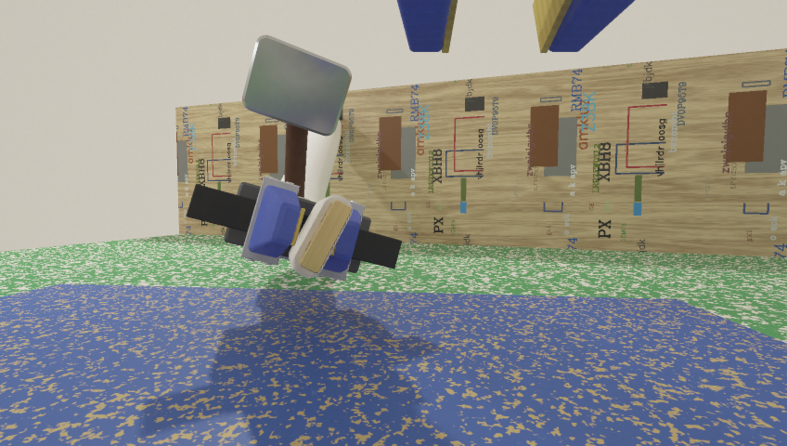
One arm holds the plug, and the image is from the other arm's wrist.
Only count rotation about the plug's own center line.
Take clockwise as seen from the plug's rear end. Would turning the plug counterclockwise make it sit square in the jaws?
no
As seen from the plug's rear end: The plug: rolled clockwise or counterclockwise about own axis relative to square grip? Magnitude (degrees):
counterclockwise, 13°
